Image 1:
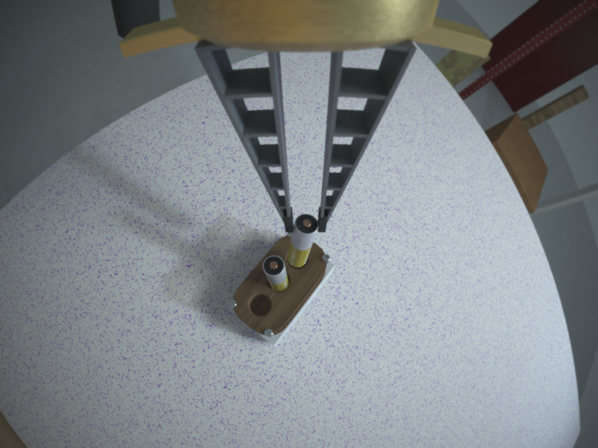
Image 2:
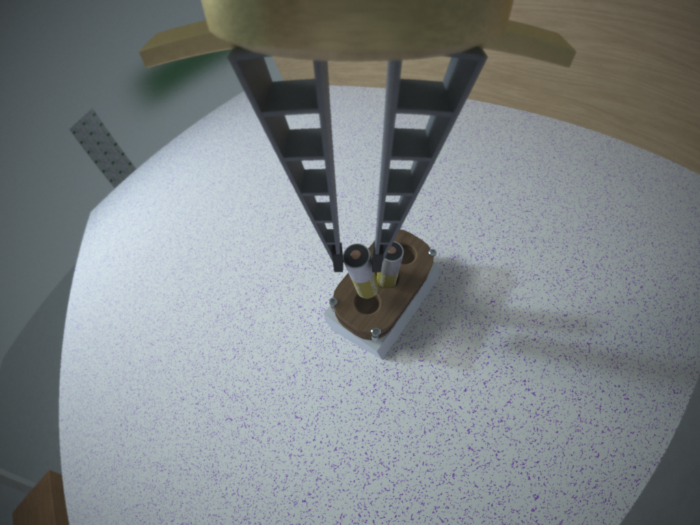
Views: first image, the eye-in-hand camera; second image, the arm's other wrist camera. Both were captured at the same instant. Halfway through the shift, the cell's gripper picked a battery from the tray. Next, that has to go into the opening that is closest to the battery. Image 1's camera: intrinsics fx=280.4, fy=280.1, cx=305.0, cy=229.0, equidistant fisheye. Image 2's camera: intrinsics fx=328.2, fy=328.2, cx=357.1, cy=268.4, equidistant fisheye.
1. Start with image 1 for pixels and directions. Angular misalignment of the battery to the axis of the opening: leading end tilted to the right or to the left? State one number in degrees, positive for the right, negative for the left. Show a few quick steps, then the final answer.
Leading end at (296, 258)
50 mm back along its center line: (306, 223)
If it were straight, that would be at (294, 228)
The difference has a component of 12.6 px to the right
At about 1.72 px/mm, that's 12.6 / 1.72 = 7.3 mm
Its rear end leans asin(7.3 / 50) = 8° that way, so its leading end points to the left
So: -8

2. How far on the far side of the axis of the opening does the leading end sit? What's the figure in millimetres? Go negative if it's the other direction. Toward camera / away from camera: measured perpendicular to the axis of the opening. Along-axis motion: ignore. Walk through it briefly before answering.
Image 1: leading end at (296, 258), opening at (296, 258)
Image 2: leading end at (367, 288), opening at (367, 302)
Let g be the gap along the axis, d the offset away from image 1's camera, and s the offset to the right in image 1
s ≈ 0.0 mm
In image 1 it looks -0.2 mm out along the axis: 0.35 g + 0.94 d = -0.2
In image 2 it looks 8.9 mm out along the axis: 0.35 g - 0.92 d - 0.16 s = 8.9
Solving: g = 12.6 mm, d = -4.9 mm
So: -4.9

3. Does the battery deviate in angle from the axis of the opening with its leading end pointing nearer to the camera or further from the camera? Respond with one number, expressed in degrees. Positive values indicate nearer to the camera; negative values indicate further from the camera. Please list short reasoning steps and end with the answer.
If it were straight, the battery would be seen about 21° from end-on
It's seen about 25° from end-on
Its rear end leans 25 - 21 = 4° further from the camera, so its leading end points nearer to the camera
So: +4
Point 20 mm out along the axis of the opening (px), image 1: (296, 248)
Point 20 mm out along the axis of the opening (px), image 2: (368, 290)
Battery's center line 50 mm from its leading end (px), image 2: (356, 255)
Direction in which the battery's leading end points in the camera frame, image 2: [0.14, 0.38, 0.91]
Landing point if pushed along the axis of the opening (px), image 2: (366, 295)
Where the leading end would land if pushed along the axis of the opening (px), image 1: (297, 264)

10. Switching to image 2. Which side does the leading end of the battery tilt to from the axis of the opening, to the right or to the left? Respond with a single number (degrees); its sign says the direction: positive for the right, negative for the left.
+8

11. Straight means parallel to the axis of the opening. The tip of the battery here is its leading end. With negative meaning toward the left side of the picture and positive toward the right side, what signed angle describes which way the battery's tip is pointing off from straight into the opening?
+8°
